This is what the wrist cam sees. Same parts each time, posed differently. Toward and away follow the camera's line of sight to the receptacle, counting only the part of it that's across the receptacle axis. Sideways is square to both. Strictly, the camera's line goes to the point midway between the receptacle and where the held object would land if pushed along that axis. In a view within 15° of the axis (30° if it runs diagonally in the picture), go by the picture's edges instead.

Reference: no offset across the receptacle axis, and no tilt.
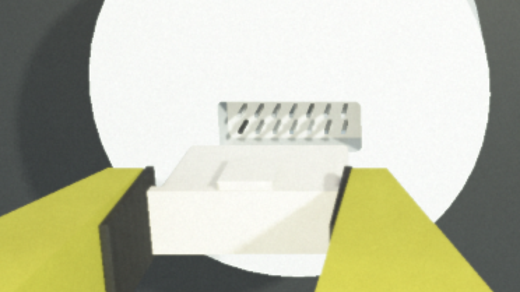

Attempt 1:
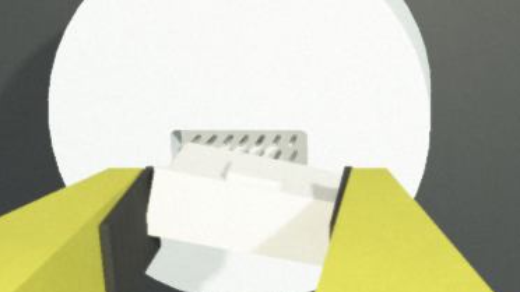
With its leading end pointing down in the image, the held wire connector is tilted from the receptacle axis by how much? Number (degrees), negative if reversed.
2

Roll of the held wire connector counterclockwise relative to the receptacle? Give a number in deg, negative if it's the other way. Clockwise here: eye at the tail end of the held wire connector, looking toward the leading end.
-13

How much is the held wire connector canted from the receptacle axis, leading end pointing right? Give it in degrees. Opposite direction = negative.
-5
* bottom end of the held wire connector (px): (259, 183)
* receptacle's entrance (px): (239, 154)
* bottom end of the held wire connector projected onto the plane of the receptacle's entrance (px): (286, 138)
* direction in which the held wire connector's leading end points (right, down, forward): [-0.08, -0.20, 0.98]

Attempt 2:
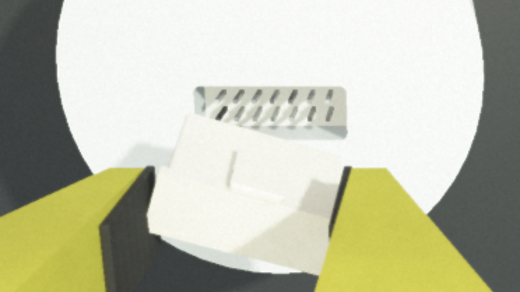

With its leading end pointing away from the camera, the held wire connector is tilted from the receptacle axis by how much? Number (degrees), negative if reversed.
-5

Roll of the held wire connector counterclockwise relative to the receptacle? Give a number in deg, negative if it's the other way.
-19

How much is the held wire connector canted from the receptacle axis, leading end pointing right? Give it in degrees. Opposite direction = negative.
-7
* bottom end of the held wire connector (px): (258, 157)
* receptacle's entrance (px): (270, 113)
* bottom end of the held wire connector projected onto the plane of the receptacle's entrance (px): (271, 131)
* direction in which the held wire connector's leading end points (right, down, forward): [-0.07, -0.44, 0.89]

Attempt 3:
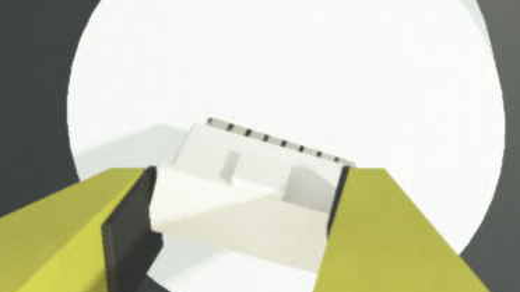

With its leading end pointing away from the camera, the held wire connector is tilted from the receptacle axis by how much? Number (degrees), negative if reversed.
0

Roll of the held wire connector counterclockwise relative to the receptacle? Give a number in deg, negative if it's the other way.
0

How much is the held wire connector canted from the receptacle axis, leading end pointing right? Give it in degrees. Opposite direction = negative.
-3
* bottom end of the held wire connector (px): (263, 168)
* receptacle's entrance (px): (275, 165)
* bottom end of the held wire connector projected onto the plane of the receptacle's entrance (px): (270, 154)
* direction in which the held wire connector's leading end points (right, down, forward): [-0.05, -0.34, 0.94]
